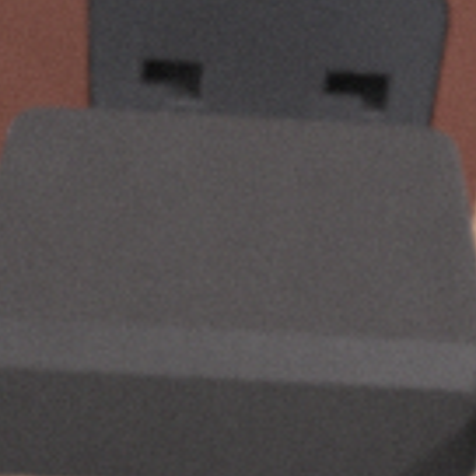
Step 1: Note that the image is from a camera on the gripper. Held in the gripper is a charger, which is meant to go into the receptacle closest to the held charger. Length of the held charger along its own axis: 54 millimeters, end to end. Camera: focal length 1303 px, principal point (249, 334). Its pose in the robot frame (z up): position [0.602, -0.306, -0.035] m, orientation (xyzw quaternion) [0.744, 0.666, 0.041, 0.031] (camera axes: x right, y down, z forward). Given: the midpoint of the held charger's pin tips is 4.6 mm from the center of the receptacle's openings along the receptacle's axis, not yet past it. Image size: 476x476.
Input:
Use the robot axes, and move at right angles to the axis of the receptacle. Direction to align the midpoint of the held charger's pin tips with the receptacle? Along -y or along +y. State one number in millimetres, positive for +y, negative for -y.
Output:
3
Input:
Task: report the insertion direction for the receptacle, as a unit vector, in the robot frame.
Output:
[-0.56, 0.10, -0.82]
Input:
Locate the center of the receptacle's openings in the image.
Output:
(262, 87)
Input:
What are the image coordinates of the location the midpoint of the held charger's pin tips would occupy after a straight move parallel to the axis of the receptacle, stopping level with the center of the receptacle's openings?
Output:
(237, 82)
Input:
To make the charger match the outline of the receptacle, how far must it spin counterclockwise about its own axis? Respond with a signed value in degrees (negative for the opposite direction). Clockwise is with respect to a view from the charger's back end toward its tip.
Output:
0
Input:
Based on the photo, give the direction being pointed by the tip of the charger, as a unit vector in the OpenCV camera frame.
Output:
[0.02, -0.65, 0.76]
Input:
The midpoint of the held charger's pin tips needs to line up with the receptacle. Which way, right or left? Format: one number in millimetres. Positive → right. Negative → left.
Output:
3
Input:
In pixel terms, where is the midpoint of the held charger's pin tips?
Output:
(236, 102)
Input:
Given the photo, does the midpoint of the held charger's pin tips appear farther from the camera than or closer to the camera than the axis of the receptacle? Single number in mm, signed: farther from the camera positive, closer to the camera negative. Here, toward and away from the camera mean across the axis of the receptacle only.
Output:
-1
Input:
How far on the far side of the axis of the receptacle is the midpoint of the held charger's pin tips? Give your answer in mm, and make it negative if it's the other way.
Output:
-1
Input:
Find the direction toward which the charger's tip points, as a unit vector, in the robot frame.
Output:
[-0.56, 0.10, -0.82]
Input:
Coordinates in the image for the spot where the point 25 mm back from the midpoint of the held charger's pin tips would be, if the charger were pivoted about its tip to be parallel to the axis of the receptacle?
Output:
(230, 230)
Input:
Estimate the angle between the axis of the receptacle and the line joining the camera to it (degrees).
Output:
30
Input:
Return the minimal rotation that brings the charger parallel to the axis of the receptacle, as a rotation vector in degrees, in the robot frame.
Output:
[0, 0, 0]
